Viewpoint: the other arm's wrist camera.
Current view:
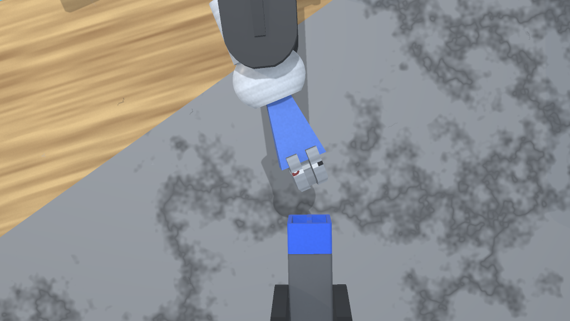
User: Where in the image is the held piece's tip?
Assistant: x=312, y=183
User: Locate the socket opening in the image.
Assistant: x=309, y=218
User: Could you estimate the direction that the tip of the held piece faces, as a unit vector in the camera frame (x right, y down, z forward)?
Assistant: [0.37, 0.92, 0.15]
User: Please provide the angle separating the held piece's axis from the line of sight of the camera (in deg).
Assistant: 76°
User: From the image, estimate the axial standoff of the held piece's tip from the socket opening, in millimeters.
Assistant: 11 mm
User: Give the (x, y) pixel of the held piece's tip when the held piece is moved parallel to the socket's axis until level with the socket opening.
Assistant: x=312, y=219
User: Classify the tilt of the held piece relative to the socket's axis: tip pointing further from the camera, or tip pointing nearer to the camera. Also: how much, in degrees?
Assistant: further, 7°
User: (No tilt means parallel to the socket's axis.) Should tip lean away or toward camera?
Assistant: toward
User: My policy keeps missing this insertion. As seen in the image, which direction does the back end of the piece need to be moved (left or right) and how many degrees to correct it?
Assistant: Right, 20 degrees
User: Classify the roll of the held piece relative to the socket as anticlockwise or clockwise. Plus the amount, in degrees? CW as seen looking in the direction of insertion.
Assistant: anticlockwise, 10°
